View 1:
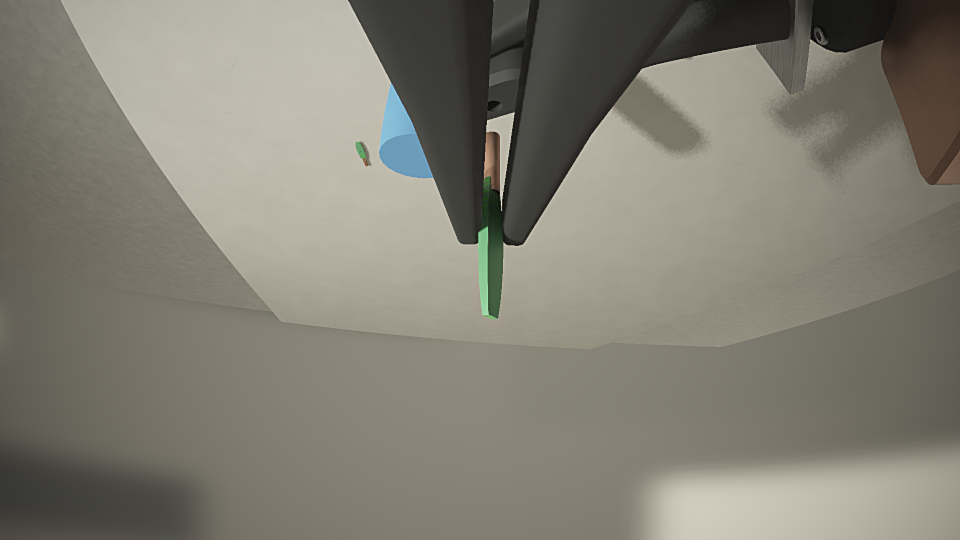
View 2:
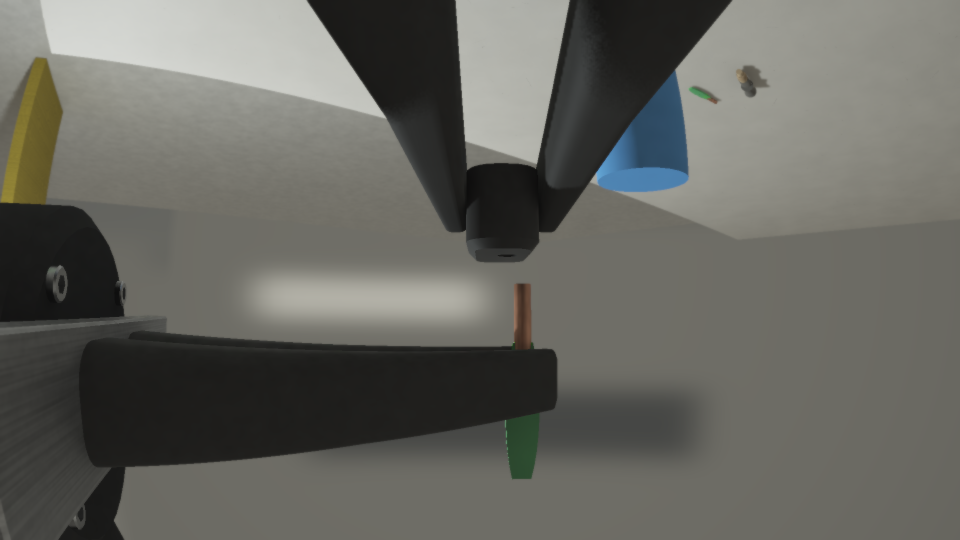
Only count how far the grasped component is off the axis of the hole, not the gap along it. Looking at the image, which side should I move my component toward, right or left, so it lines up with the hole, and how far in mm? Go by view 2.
Left, 3.1 mm
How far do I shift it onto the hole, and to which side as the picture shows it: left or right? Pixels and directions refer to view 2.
3.1 mm to the left
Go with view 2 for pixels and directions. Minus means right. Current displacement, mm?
-3.1 mm
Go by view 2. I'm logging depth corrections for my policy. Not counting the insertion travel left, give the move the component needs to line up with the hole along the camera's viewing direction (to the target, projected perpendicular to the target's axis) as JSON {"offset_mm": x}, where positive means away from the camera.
{"offset_mm": -2.3}
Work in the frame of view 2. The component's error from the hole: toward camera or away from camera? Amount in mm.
Away from camera, 2.3 mm.
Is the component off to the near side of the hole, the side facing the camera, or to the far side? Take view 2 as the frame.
far
